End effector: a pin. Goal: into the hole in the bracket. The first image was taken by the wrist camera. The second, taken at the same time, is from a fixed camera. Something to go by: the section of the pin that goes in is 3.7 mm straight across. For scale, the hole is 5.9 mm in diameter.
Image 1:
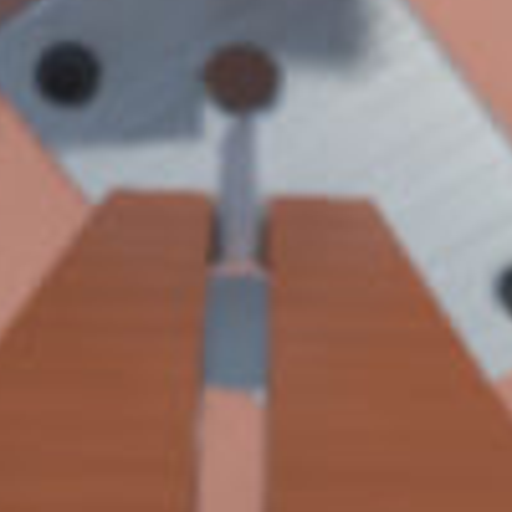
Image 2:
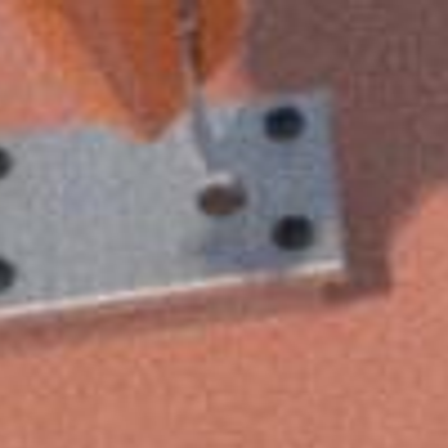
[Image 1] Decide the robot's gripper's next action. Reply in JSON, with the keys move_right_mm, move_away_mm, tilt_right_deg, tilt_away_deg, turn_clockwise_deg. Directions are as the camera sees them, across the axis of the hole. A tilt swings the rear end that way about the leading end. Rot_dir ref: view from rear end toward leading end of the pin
{"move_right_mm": -0.4, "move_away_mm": -0.6, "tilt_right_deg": 0, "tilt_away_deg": 0, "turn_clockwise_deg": 0}
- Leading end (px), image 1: x=244, y=111
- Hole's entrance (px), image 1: x=239, y=84
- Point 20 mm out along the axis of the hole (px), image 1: x=234, y=229
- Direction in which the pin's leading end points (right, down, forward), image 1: [0.04, -0.30, 0.95]
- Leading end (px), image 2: x=209, y=178
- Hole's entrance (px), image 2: x=220, y=195
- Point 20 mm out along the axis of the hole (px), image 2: x=185, y=73
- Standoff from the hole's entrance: 3 mm
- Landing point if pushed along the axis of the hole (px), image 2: x=214, y=196
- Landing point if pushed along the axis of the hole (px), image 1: x=245, y=92
